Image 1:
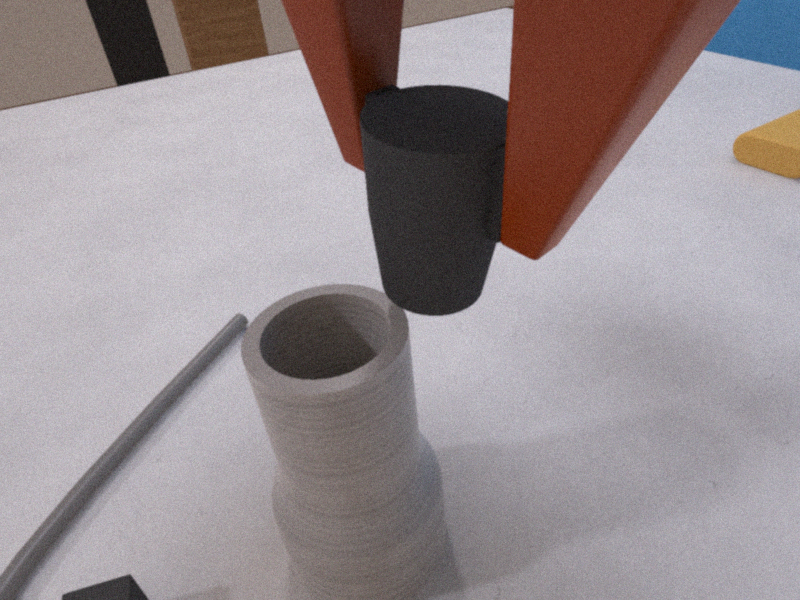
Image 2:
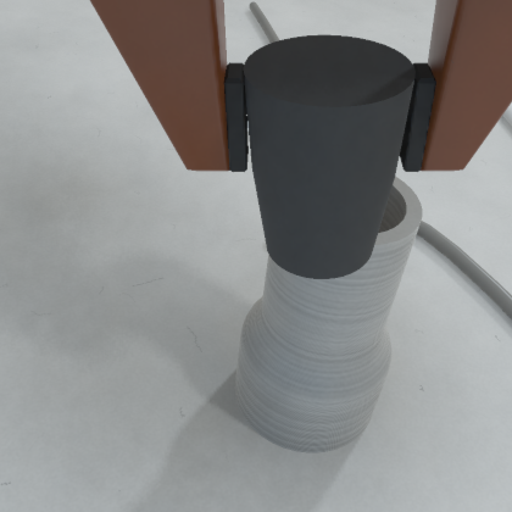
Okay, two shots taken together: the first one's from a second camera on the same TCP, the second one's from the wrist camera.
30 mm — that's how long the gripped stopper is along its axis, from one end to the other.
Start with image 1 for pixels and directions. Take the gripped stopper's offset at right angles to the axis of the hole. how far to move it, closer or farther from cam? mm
closer, 5.9 mm
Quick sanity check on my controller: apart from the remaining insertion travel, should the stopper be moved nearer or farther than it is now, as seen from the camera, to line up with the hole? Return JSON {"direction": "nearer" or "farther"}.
{"direction": "nearer"}
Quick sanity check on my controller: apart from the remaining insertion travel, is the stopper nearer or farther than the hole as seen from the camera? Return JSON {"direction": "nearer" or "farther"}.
{"direction": "farther"}
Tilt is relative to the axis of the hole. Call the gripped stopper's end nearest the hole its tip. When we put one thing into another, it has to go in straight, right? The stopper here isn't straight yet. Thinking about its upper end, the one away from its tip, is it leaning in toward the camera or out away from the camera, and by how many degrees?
In toward the camera, 5.2 degrees.
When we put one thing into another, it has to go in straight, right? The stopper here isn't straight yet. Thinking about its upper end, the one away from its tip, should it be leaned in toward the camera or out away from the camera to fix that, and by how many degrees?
Out away from the camera, 5.2 degrees.
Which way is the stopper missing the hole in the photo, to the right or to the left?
It's missing it to the right.
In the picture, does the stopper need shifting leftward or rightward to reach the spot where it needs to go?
It needs shifting leftward.
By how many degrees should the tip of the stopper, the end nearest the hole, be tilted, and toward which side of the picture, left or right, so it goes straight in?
4.2° to the right
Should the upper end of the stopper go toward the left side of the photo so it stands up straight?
Yes
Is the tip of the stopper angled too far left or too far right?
Too far left
